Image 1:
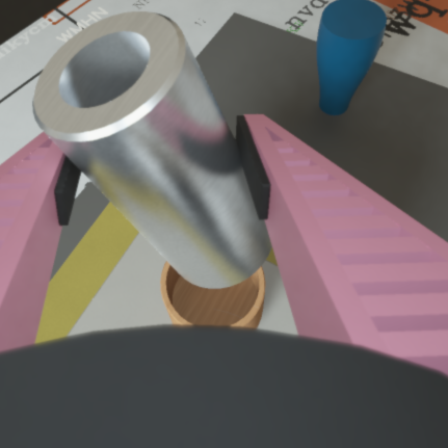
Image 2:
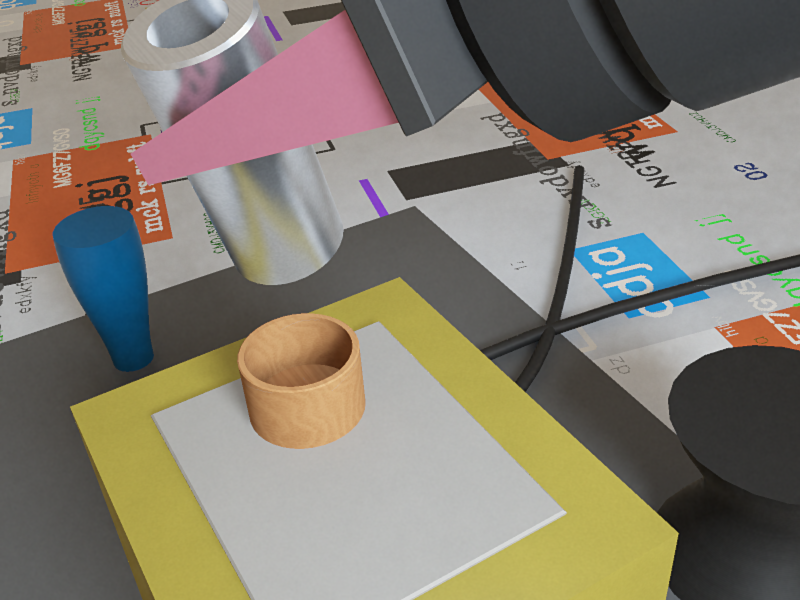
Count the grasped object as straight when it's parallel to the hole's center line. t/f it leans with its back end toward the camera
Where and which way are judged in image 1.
false

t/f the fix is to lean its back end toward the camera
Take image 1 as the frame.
true

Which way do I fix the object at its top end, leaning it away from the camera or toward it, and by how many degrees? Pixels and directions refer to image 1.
Toward the camera, 4°

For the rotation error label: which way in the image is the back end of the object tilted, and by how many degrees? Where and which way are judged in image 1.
Left, 15°

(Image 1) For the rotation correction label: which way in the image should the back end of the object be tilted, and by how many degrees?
Right, 15°

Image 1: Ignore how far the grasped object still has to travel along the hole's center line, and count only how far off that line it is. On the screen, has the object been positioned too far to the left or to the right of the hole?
It has been positioned too far to the right.

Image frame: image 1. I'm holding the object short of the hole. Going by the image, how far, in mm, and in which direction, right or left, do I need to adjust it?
3.9 mm, left
